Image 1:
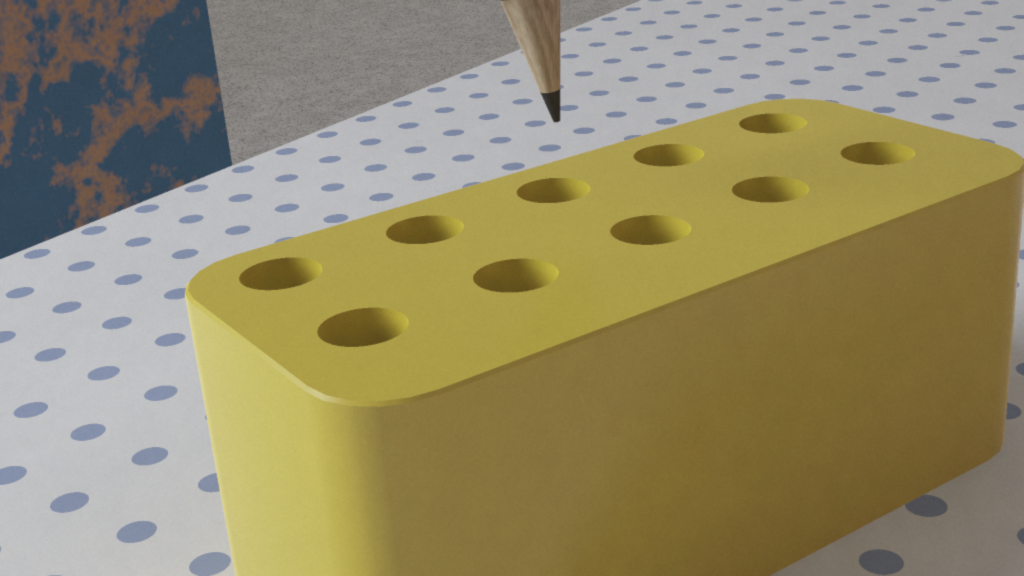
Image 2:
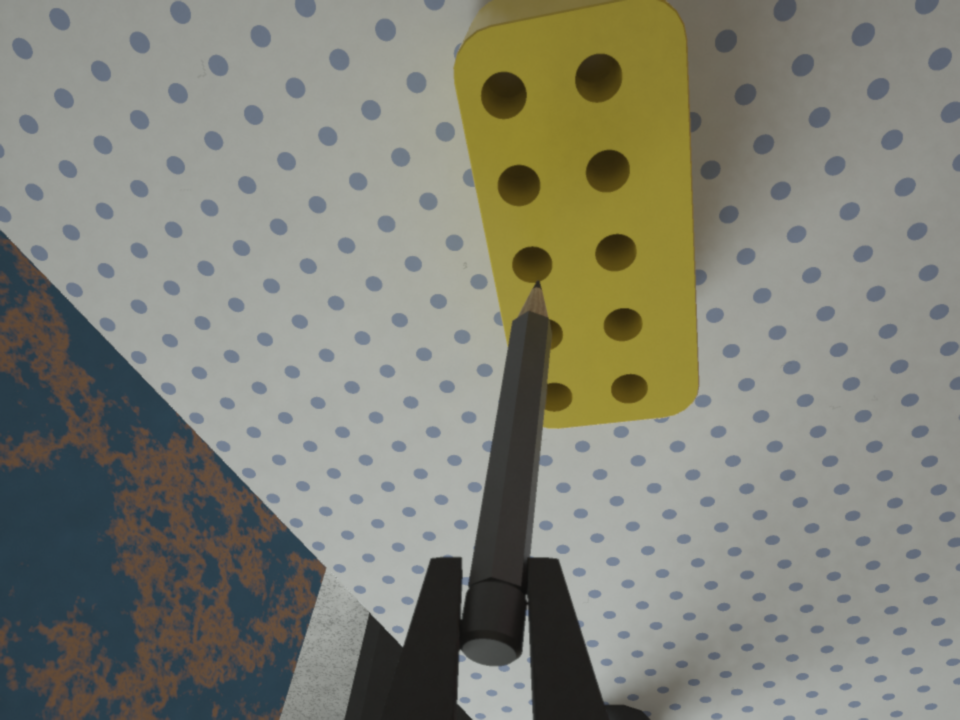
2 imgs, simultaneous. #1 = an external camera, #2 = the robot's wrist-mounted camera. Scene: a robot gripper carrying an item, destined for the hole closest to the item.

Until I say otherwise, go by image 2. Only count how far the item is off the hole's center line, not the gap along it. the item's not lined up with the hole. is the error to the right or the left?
to the right
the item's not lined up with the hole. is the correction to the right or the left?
to the left
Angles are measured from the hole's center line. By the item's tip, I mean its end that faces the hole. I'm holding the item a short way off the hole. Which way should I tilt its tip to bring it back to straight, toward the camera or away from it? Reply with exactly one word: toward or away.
away
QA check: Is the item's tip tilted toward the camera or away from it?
The tip is tilted 7° toward the camera.
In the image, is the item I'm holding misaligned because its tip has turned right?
Yes
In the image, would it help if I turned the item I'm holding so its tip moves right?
No
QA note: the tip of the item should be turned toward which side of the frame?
Left
